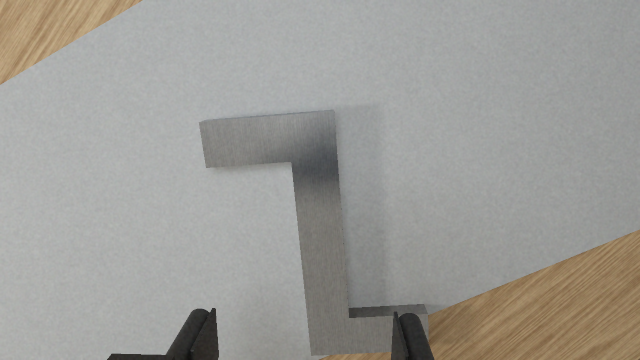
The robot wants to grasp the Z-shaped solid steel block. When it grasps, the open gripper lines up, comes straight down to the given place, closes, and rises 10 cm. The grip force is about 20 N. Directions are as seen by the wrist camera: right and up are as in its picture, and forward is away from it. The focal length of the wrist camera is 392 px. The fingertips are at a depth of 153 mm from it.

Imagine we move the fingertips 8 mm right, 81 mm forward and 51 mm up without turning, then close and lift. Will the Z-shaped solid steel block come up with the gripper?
Yes.
